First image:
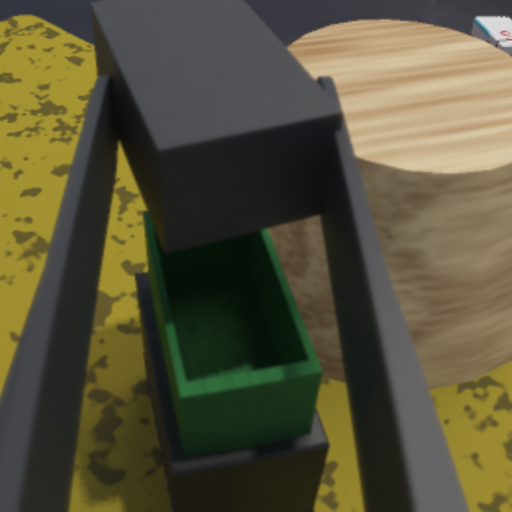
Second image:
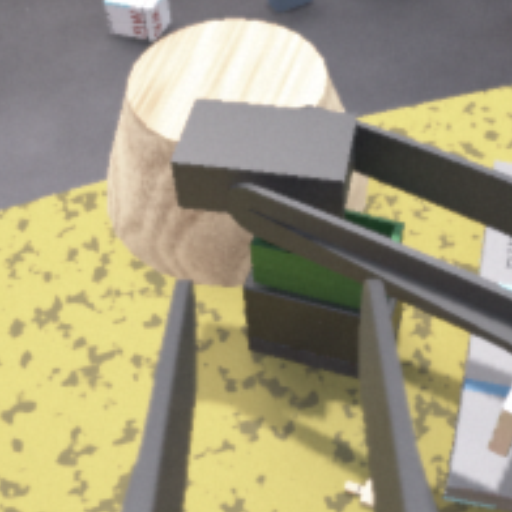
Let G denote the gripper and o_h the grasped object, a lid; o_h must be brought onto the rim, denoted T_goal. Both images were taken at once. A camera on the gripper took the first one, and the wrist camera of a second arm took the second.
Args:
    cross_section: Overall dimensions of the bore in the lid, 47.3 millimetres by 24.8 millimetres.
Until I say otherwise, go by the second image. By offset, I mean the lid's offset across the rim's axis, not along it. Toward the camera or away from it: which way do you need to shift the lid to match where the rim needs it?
Toward
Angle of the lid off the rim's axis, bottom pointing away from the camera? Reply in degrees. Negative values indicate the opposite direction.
0
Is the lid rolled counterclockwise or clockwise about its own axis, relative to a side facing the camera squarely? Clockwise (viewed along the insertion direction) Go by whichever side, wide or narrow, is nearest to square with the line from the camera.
Clockwise
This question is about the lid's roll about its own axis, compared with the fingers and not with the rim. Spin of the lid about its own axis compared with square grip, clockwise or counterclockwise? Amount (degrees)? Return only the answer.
19 deg counterclockwise
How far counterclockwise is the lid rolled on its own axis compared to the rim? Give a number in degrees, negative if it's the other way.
8
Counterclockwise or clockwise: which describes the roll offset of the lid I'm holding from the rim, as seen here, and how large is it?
Counterclockwise, 8°.
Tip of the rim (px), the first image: x=222, y=284
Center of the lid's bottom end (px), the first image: x=200, y=145
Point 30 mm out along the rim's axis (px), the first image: x=223, y=155
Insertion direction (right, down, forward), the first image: [-0.02, 0.82, 0.57]
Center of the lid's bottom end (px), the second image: x=268, y=183
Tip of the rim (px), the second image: x=328, y=232
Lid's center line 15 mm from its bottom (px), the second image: x=266, y=150
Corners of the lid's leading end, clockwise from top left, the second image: x=201, y=144, x=354, y=161, x=342, y=228, x=178, y=208
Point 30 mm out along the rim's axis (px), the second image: x=329, y=169
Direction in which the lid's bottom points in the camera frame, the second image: [0.01, 0.55, 0.84]
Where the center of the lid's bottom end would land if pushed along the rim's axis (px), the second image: x=270, y=219
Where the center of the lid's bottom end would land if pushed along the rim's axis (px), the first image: x=201, y=213
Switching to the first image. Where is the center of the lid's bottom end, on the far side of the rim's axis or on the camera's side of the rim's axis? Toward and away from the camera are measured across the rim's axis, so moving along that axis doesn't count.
Far side
